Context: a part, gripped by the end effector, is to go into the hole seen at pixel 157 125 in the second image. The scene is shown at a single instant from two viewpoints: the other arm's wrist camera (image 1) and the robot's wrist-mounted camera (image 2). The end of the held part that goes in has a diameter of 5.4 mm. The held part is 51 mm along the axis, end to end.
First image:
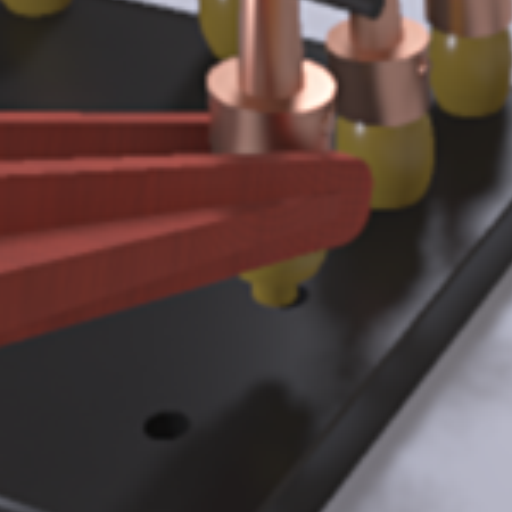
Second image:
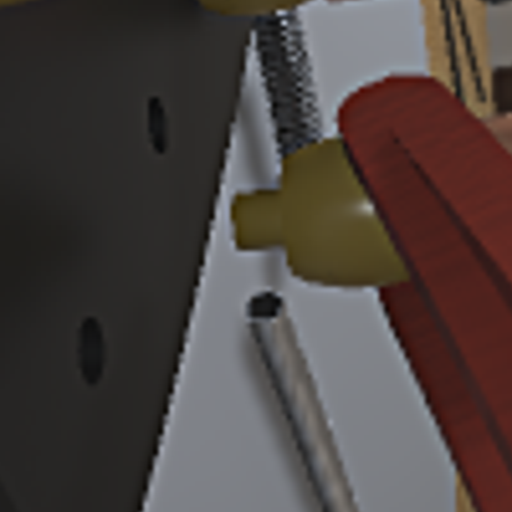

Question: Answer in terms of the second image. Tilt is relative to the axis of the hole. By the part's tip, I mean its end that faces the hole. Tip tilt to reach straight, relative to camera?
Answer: 6° away from the camera.
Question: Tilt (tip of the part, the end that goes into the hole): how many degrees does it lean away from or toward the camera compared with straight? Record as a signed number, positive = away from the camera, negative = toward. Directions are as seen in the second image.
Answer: -6°
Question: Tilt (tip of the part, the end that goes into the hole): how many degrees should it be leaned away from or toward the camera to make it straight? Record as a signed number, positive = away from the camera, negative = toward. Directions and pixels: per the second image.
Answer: 6°
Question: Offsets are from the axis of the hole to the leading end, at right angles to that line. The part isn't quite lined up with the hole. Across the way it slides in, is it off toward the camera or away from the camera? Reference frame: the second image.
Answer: toward
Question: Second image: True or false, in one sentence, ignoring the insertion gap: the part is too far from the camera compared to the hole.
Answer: False, it is not too far from the camera.
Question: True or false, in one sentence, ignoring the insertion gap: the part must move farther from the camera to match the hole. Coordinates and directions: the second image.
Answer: True, it must move farther from the camera.
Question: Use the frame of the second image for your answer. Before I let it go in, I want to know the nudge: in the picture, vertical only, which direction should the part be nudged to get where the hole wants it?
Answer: Up
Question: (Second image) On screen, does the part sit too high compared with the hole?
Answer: No
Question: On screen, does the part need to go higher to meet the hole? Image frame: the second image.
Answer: Yes
